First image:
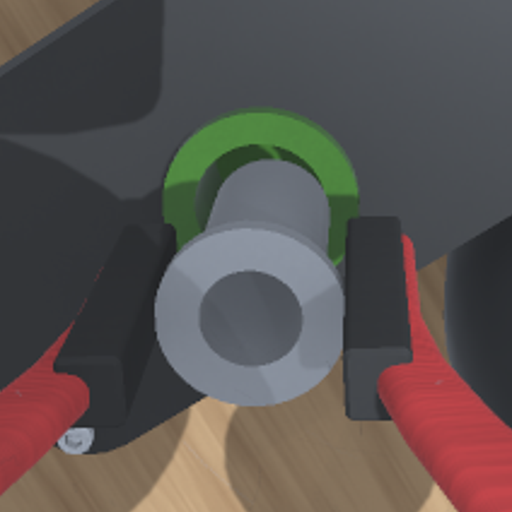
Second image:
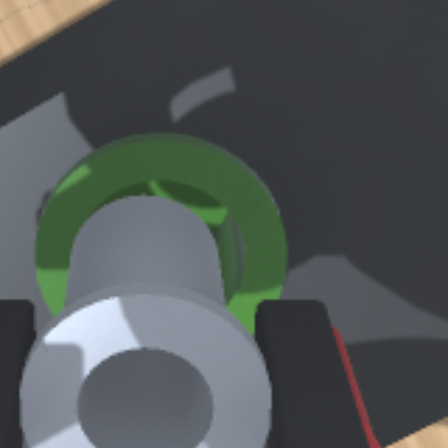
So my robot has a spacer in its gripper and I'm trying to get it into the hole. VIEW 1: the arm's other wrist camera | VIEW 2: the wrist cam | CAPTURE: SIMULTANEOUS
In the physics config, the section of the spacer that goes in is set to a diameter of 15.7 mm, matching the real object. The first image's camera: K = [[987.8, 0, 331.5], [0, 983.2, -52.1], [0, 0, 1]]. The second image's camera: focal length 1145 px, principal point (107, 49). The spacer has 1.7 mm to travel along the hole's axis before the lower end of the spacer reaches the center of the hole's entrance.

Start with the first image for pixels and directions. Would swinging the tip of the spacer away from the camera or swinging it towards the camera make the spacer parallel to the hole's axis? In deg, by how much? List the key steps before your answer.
If it were straight, the spacer would be seen about 25° from end-on
It's seen about 25° from end-on
Its back end leans 25 - 25 = 0°
Final answer: 0 degrees
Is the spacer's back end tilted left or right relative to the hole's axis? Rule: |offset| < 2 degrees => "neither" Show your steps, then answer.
Tip at (271, 214)
20 mm back along its center line: (256, 289)
If it were straight, that would be at (256, 289)
The difference has a component of 0.0 px left
At about 8.68 px/mm, that's 0.0 / 8.68 = 0.0 mm
Its back end leans asin(0.0 / 20) = 0° that way
Final answer: neither
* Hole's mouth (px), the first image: (260, 206)
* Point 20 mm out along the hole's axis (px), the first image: (243, 279)
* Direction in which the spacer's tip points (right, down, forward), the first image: [0.03, -0.17, 0.98]
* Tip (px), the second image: (144, 263)
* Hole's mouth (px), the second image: (160, 259)
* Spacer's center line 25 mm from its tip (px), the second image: (145, 399)
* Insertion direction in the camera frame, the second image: [0.03, -0.28, 0.96]
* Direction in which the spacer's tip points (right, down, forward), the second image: [0.03, -0.28, 0.96]
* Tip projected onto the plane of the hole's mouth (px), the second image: (144, 256)
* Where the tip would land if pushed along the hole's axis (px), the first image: (273, 208)
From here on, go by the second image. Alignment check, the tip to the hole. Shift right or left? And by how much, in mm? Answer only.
Right, 1.7 mm
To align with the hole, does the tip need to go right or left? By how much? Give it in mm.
Right, 1.7 mm
